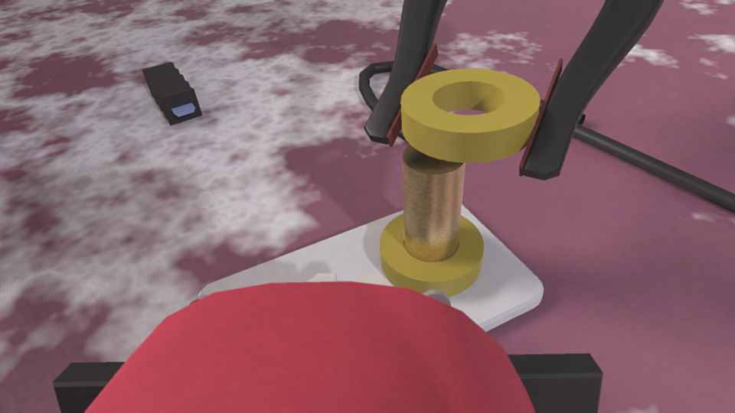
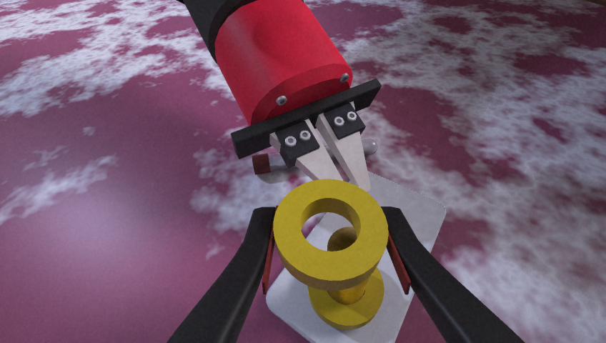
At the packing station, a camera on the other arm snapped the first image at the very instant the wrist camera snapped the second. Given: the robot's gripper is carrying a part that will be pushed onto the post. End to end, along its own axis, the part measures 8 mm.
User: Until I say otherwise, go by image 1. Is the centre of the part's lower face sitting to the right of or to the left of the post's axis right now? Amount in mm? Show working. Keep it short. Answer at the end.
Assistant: Bottom at [467, 126], post at [434, 155]
Gap along the axis ≈ 11.0 mm
Pushed straight on, it lands at [464, 161]
Its miss has a component of 30.8 px right
Scale that way ≈ 3.66 px/mm
Offset = 30.8 / 3.66 = 8.4 mm
Final answer: 8.4 mm right
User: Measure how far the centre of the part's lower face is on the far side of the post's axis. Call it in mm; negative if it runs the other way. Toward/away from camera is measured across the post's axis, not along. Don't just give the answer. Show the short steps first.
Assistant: Image 1: bottom at [467, 126], post at [434, 155]
Image 2: bottom at [328, 236], post at [352, 248]
Let g be the gap along the axis, d the offset away from image 1's camera, and s the offset to the right in image 1
s ≈ 8.4 mm
In image 1 it looks 7.6 mm out along the axis: 0.82 g + 0.57 d - 0.02 s = 7.6
In image 2 it looks 1.9 mm out along the axis: 0.45 g - 0.71 d - 0.54 s = 1.9
Solving: g = 11.0 mm, d = -2.1 mm
Final answer: -2.1
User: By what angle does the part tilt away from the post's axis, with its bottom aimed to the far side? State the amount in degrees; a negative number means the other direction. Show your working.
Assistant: Bottom at [467, 126]
10 mm back along its center line: [469, 91]
If it were straight, that would be at [470, 91]
The difference has a component of 0.3 px to the far side
At about 1.92 px/mm, that's 0.3 / 1.92 = 0.2 mm
Its rear end leans asin(0.2 / 10) = 1° that way, so its bottom points to the near side
Final answer: -1
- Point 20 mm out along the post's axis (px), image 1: [436, 90]
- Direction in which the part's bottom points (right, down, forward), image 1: [0.08, 0.77, 0.63]
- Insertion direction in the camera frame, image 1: [0.06, 0.76, 0.65]
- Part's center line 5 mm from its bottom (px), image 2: [329, 228]
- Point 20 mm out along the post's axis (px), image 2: [358, 218]
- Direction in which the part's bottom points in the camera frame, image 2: [0.01, 0.66, 0.75]
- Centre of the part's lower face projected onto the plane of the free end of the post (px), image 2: [327, 251]
